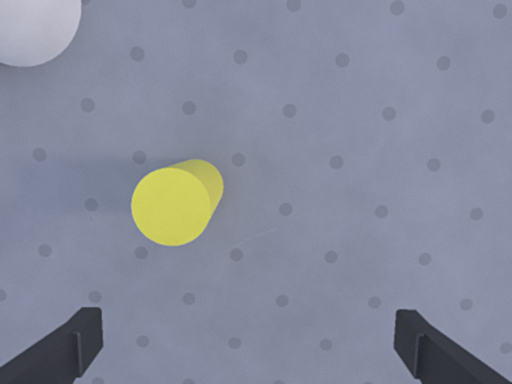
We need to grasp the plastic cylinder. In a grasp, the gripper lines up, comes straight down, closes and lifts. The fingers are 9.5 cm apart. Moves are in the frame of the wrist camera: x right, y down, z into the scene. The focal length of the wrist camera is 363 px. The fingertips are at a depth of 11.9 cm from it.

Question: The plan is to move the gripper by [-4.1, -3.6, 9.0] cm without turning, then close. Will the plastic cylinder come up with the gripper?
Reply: Yes

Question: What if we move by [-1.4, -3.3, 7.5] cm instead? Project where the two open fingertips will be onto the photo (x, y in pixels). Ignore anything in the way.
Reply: [136, 212] and [314, 214]

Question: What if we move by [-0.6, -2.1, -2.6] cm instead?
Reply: [36, 284] and [409, 286]

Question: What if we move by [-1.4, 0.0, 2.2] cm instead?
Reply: [91, 305] and [336, 307]

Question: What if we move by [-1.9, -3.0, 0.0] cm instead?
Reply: [45, 233] and [336, 236]
